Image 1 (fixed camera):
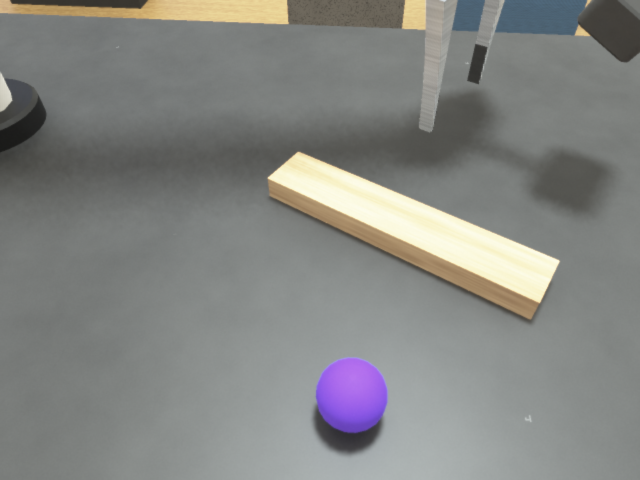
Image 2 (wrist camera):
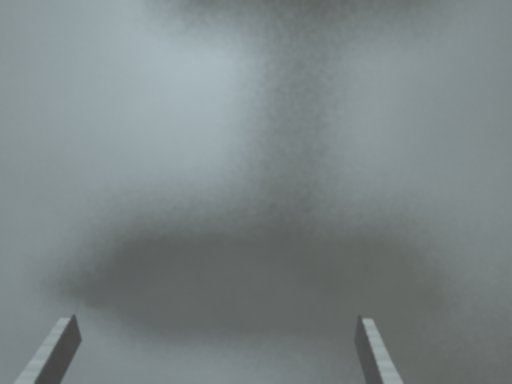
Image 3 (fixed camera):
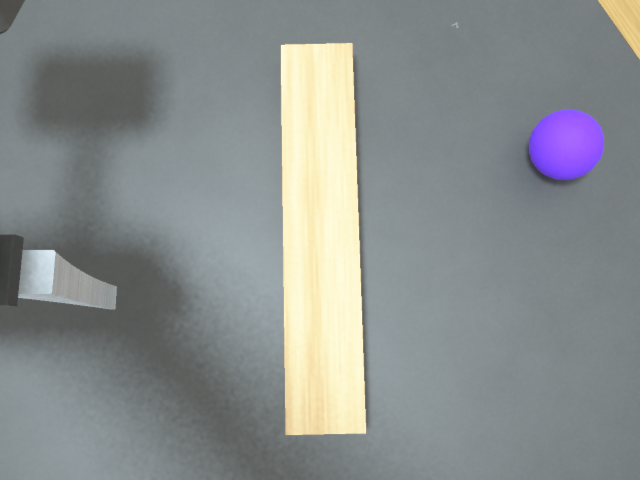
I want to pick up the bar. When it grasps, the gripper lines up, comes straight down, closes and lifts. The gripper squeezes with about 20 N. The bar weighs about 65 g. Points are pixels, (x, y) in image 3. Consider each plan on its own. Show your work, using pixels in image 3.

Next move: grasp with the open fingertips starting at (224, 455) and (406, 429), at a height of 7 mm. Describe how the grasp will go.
Way in: clear.
The fingers overlap it by 10 mm from their tips.
They only catch its edge, so the first finger pushes it aside.
Answer: A finger catches its edge, and pushes it aside.

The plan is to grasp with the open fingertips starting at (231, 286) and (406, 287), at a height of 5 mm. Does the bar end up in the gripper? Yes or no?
Way in: clear.
The fingers overlap it by 11 mm from their tips.
Width at the pads: 35 mm
Once gripped, the pads press on it head-on.
Weight: about 65 g
Center of mass: (320, 230), 27 mm horizontally from the middle of where it's gripped
The pads can hold that.
Answer: Yes

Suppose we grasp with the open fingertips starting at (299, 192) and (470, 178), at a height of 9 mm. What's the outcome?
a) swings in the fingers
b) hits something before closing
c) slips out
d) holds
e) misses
Way in: a finger hits the bar at (298, 198).
Answer: b
